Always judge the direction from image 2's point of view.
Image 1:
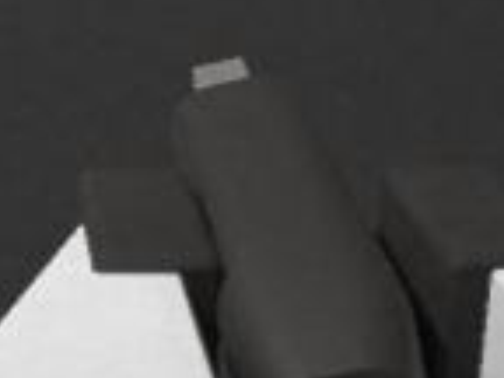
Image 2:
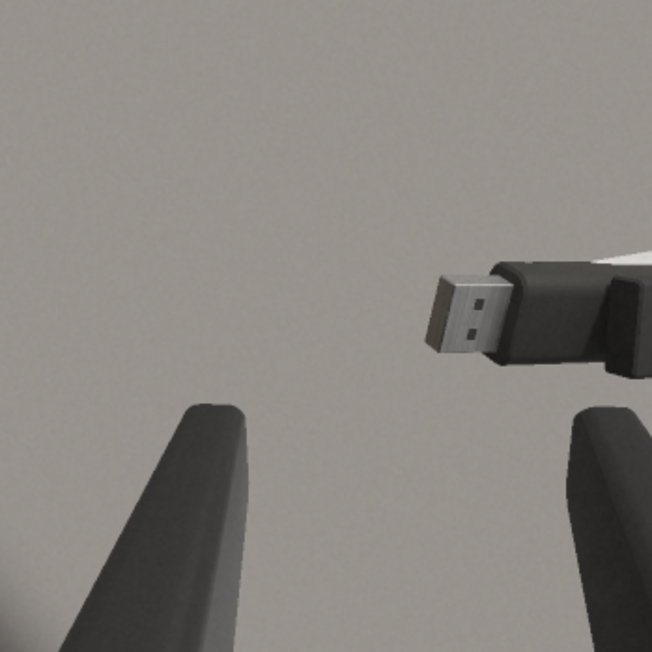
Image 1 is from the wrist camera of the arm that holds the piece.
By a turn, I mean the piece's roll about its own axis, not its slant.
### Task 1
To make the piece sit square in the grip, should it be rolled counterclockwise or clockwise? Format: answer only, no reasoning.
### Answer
Counterclockwise
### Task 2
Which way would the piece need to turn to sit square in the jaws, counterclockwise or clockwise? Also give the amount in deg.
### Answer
14° counterclockwise
